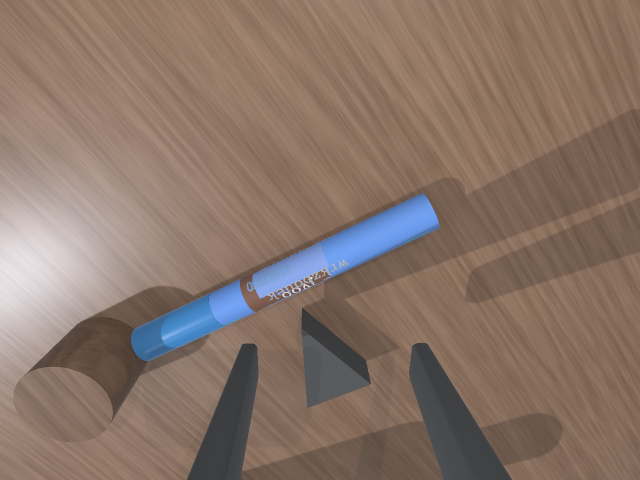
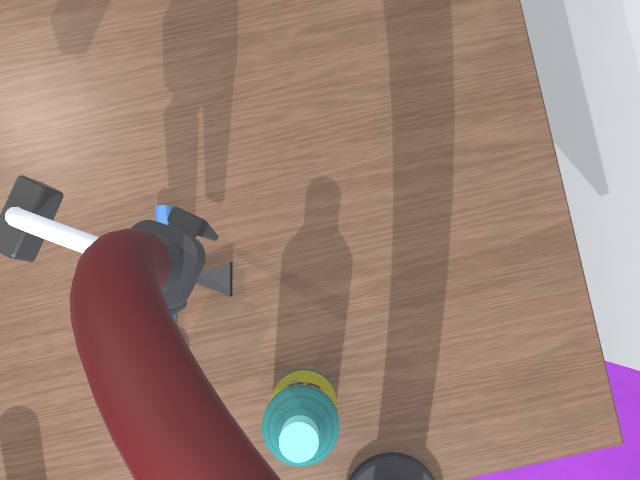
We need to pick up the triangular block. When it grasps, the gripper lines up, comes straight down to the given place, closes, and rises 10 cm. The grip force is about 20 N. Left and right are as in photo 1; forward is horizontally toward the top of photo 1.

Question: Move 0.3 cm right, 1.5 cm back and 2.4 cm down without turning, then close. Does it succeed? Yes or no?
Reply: Yes

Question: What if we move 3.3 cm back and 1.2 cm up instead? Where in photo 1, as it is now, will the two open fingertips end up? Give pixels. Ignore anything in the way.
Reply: [258, 449] and [410, 447]
